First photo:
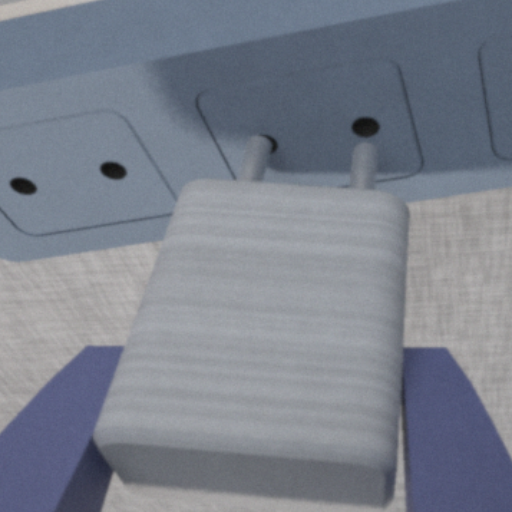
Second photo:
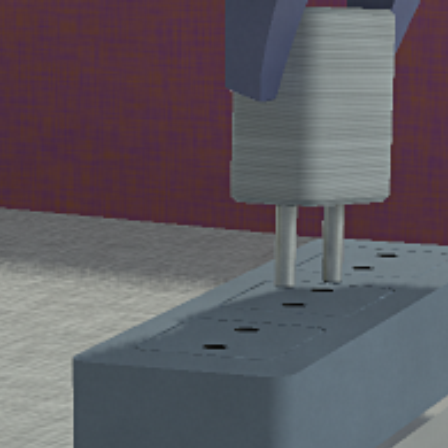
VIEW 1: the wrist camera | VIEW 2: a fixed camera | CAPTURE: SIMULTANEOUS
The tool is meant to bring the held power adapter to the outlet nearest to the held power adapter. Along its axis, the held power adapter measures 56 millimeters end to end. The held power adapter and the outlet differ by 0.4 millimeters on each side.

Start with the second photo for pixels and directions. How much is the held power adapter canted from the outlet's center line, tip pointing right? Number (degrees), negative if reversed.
-0.6
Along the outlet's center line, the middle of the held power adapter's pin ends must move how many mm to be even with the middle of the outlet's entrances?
2.6 mm
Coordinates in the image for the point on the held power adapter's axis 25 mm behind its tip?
x=311, y=163
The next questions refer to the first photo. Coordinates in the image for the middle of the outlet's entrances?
x=314, y=136
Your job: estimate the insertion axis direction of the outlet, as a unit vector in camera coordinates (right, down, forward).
[0.00, -0.68, 0.73]
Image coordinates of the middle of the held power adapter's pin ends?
x=313, y=146
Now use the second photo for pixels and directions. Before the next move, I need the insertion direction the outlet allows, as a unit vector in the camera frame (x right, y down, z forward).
[-0.02, 0.96, 0.29]
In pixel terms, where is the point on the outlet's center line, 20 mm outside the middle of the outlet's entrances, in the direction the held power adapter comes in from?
x=309, y=201
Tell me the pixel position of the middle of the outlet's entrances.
x=308, y=297
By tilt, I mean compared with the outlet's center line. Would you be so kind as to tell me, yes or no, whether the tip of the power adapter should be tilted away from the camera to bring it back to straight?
Yes
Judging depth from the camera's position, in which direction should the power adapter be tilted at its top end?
Toward the camera's position
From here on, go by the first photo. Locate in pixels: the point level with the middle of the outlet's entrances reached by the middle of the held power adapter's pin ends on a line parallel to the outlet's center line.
x=313, y=136
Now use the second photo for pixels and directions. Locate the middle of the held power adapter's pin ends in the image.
x=308, y=285
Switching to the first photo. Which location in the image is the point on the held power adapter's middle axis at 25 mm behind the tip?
x=290, y=263
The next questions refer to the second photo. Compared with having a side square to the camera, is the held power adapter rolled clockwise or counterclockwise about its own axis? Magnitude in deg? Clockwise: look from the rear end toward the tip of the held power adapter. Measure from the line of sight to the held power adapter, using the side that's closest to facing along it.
31.1° clockwise
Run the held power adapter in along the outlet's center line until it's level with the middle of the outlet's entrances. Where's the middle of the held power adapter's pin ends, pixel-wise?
x=308, y=297
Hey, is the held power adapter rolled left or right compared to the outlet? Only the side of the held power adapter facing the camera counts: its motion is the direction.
Left
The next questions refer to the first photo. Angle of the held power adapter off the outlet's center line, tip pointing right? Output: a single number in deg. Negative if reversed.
4.4
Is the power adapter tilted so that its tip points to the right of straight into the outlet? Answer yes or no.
yes
